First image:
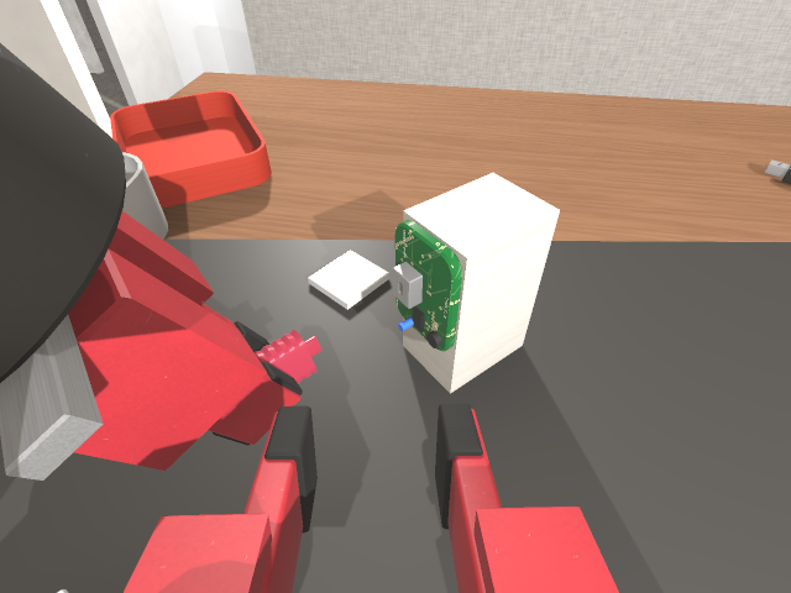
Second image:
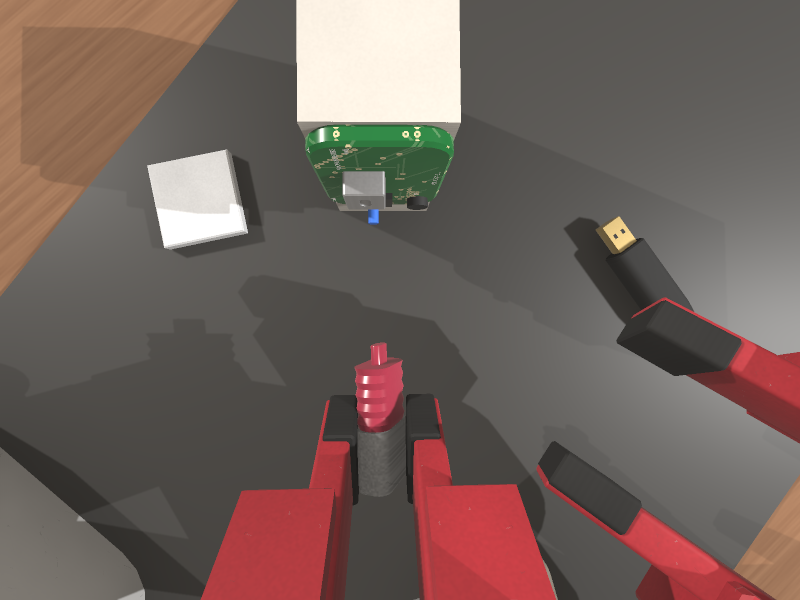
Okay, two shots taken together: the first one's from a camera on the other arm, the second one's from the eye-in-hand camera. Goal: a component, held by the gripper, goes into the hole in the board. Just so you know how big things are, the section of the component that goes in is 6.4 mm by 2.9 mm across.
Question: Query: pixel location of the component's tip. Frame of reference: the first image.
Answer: [317, 343]
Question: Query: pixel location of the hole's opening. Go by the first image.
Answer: [400, 288]
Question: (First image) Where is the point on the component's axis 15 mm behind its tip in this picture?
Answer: [279, 366]
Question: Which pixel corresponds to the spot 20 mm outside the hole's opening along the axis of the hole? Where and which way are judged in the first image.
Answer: [356, 311]
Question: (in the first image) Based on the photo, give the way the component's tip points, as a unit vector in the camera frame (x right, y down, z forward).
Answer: [0.79, -0.47, 0.40]
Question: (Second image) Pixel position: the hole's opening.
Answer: [365, 203]
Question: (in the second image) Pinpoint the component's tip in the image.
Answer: [378, 344]
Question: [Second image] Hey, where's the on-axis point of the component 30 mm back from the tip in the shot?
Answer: [382, 453]
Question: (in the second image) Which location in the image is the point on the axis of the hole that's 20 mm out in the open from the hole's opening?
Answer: [365, 277]
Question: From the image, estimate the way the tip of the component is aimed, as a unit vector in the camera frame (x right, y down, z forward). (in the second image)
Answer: [-0.04, -1.00, -0.03]
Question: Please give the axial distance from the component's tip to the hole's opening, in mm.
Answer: 38.1 mm
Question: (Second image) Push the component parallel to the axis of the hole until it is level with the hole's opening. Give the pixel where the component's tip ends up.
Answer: [377, 205]
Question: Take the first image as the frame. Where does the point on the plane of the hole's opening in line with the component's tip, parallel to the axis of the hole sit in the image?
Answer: [405, 297]
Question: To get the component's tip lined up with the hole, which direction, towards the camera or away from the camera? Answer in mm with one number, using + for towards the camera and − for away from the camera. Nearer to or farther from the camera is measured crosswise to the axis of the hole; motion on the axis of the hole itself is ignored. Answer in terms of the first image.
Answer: -0.6
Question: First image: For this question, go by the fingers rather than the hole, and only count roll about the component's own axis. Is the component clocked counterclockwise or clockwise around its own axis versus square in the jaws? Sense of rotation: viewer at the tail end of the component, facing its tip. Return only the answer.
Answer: Counterclockwise
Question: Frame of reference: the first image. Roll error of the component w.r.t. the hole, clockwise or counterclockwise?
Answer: Counterclockwise
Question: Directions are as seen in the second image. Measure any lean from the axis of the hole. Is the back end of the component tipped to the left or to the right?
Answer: right
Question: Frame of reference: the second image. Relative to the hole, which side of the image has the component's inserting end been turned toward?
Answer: Left
